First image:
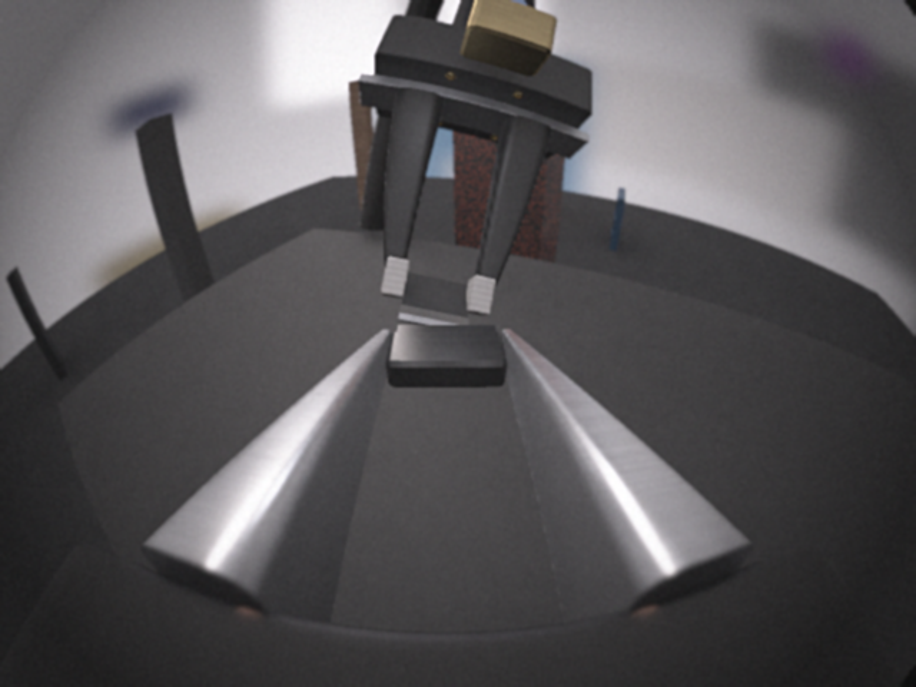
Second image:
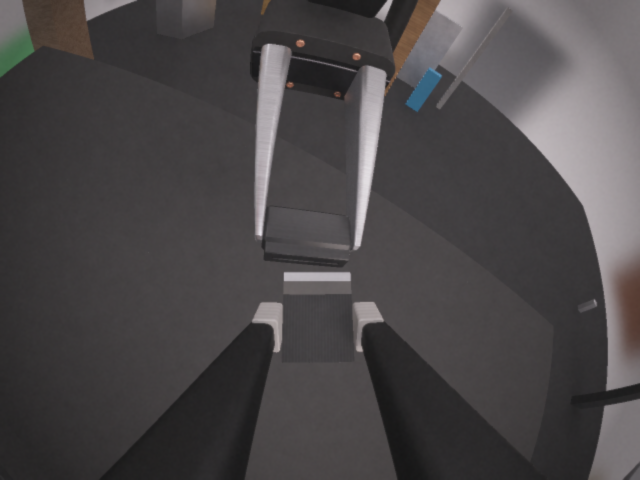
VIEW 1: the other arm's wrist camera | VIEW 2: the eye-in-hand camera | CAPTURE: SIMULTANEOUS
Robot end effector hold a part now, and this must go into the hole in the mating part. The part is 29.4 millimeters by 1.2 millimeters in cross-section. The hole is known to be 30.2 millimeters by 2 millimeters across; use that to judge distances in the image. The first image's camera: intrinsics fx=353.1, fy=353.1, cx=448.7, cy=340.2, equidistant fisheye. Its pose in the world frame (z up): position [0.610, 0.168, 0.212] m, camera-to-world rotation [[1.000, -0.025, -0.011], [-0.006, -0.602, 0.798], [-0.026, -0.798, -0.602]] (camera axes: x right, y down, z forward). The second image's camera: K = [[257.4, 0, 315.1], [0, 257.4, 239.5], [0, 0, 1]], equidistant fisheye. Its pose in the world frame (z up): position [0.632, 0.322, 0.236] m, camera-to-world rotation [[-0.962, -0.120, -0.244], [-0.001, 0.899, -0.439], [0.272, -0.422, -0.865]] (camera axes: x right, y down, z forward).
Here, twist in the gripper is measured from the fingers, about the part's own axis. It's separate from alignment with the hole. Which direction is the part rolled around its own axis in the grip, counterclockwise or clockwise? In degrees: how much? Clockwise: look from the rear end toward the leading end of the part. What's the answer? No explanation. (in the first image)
0 degrees

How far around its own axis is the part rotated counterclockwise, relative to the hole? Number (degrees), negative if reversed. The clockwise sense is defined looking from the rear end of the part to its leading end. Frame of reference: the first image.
14

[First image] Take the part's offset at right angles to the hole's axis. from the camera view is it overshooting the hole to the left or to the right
to the left

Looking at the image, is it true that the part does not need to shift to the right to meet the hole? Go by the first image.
No

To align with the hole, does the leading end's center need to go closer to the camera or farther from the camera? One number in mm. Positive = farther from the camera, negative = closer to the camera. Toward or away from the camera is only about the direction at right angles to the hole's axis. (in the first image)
-0.2
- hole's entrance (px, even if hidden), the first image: [446, 334]
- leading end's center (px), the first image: [434, 326]
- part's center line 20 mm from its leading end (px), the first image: [435, 299]
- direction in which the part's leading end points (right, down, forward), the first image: [0.00, 0.64, -0.77]
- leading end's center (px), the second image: [317, 273]
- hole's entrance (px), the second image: [306, 260]
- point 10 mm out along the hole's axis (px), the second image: [306, 282]
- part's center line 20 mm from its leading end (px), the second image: [317, 317]
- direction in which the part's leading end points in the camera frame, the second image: [-0.01, -0.88, 0.48]
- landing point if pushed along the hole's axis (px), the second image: [317, 261]
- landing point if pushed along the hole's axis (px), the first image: [433, 334]
